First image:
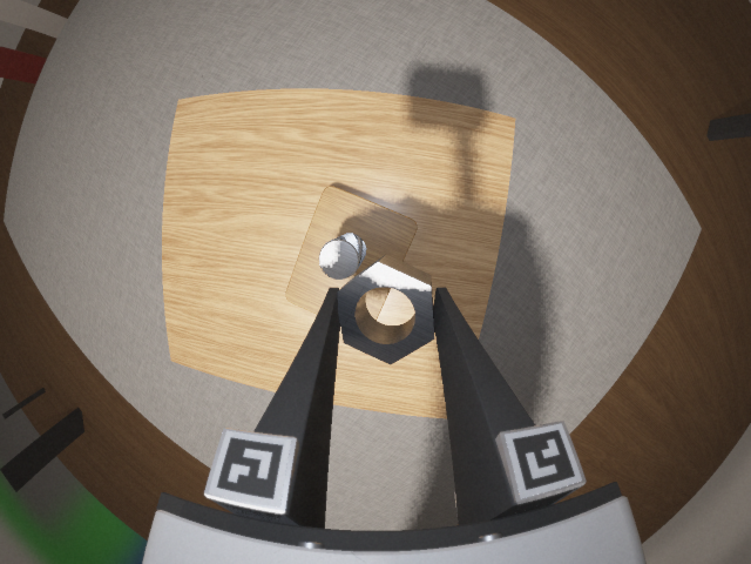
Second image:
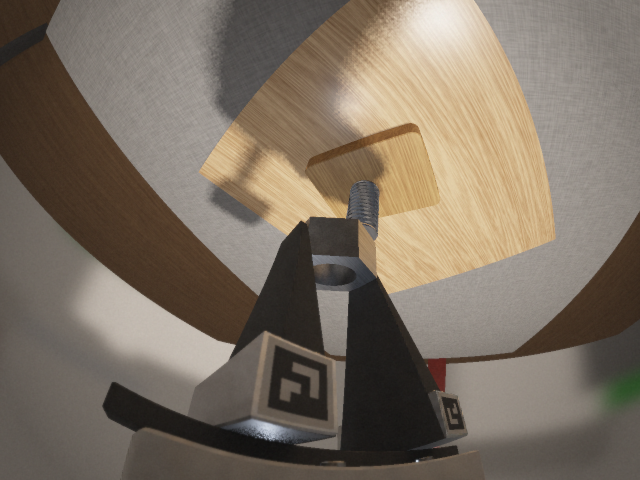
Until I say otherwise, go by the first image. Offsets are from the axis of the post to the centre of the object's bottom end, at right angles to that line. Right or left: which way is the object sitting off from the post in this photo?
right
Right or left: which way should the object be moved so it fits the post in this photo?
left
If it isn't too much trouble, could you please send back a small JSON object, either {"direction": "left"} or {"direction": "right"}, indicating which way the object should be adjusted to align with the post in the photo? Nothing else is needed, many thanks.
{"direction": "left"}
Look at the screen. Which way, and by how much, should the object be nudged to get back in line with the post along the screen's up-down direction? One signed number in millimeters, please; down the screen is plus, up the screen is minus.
-14.5 mm
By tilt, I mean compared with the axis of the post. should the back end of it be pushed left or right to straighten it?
right
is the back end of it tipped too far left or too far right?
left
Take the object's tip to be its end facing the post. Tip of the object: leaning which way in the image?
Right
